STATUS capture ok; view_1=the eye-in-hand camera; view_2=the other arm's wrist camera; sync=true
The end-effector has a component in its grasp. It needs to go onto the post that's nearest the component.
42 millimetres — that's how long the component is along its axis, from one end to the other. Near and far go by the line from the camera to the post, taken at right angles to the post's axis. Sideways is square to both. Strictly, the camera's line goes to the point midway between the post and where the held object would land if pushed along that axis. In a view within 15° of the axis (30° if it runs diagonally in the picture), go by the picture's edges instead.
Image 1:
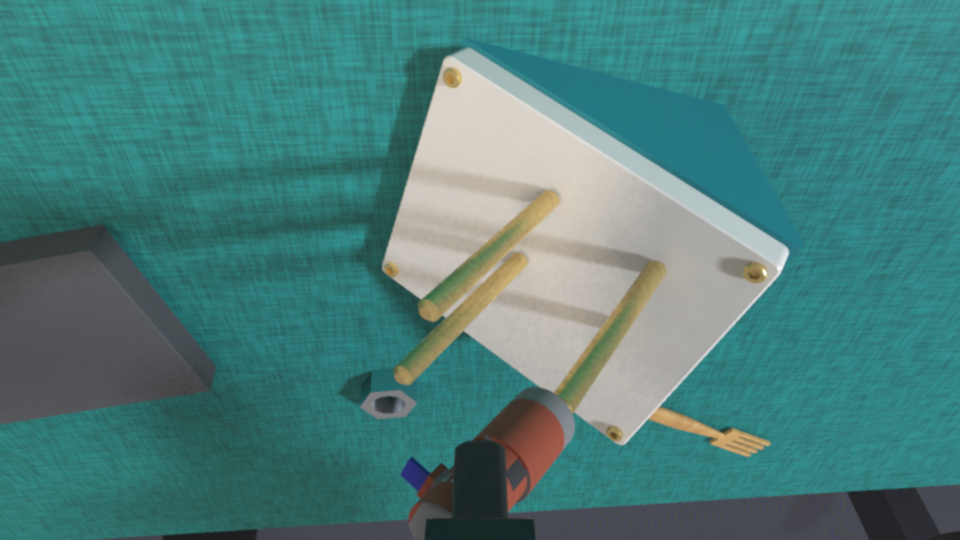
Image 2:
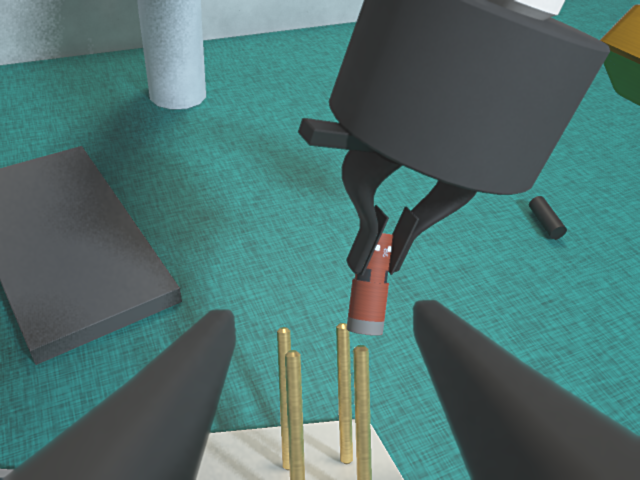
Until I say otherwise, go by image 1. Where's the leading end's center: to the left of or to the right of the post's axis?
Left
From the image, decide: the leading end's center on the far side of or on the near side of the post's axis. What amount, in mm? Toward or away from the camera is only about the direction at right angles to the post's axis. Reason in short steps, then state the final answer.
Image 1: leading end at (543, 417), post at (557, 411)
Image 2: leading end at (364, 331), post at (360, 345)
Let g be the gap along the axis, d the offset away from image 1's camera, and s the offset to the right in image 1
s ≈ -1.8 mm
In image 1 it looks 2.8 mm out along the axis: 0.77 g + 0.64 d = 2.8
In image 2 it looks 1.7 mm across the axis (right is positive): -0.98 d + 0.22 s = 1.7
Solving: g = 5.4 mm, d = -2.1 mm
=> Near side, 2.1 mm
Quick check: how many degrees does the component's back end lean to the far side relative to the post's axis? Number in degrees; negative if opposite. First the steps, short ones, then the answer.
If it were straight, the component would be seen about 51° from end-on
It's seen about 42° from end-on
Its back end leans 51 - 42 = 9° to the near side, so its leading end points to the far side
=> -9
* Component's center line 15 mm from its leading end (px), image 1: (512, 453)
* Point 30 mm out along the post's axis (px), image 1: (492, 505)
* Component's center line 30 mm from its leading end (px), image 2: (373, 261)
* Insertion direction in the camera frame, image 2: [0.03, 0.99, 0.10]
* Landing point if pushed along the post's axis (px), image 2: (364, 344)
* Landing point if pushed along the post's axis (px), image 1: (554, 402)
